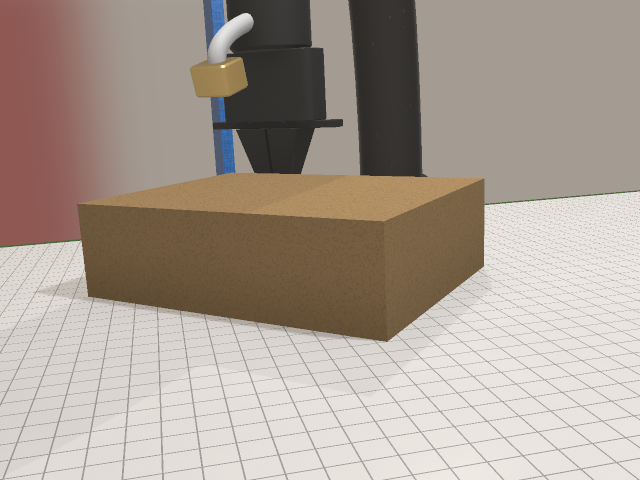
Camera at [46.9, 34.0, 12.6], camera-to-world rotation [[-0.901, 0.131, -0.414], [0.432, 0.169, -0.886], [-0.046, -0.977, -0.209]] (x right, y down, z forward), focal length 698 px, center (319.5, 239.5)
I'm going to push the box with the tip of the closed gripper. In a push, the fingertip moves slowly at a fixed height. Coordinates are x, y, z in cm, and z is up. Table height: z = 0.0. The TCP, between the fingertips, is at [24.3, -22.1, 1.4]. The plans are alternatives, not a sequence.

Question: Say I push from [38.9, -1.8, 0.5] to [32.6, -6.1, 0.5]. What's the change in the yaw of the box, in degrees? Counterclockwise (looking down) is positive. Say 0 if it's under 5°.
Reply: 0

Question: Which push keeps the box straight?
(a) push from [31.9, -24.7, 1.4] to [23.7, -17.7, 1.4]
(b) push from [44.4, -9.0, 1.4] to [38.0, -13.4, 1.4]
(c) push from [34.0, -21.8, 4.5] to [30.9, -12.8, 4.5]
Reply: (c)

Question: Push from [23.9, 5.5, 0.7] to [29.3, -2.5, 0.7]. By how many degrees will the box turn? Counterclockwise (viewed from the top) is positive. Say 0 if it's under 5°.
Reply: -9

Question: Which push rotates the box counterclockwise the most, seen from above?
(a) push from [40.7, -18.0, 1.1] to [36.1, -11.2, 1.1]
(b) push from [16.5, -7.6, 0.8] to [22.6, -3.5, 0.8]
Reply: (a)

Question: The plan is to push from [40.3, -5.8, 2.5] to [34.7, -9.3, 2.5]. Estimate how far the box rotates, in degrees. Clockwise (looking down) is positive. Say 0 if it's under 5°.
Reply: 8
